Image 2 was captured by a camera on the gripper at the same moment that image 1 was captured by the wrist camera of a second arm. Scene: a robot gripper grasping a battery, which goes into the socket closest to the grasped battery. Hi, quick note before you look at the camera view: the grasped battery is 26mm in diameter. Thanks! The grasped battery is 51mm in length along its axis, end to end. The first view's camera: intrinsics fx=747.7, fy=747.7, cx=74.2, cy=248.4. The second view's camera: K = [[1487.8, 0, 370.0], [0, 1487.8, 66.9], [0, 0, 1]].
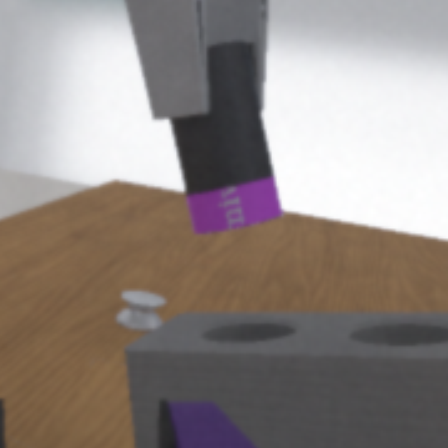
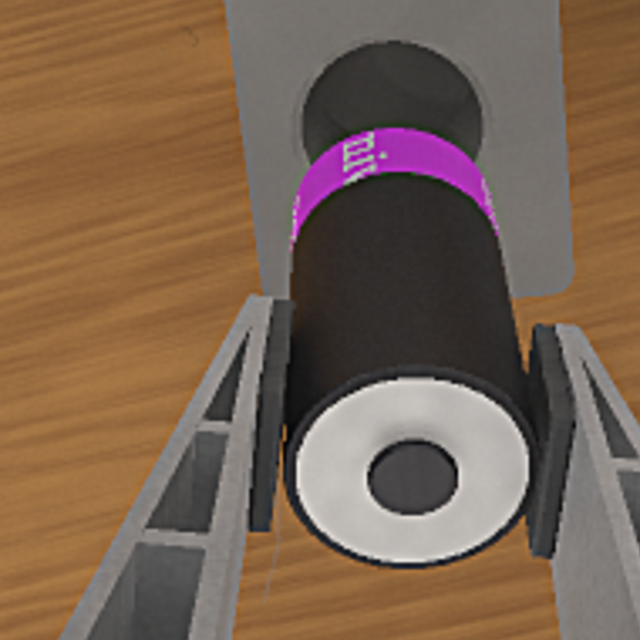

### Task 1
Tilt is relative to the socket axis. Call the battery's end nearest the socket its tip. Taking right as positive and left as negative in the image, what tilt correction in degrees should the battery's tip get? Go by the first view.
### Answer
-7.2°
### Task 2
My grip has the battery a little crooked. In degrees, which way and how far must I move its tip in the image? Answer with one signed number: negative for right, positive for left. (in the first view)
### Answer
7.2°
